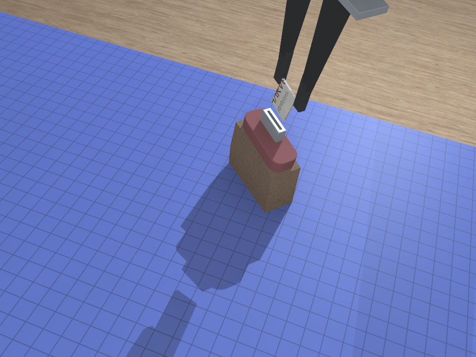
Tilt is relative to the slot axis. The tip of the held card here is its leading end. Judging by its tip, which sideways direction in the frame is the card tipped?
Left
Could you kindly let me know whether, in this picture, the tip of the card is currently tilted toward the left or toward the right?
The tip is tilted toward the left.
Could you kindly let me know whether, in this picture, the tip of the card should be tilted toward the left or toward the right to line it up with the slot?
The tip should be tilted toward the right.
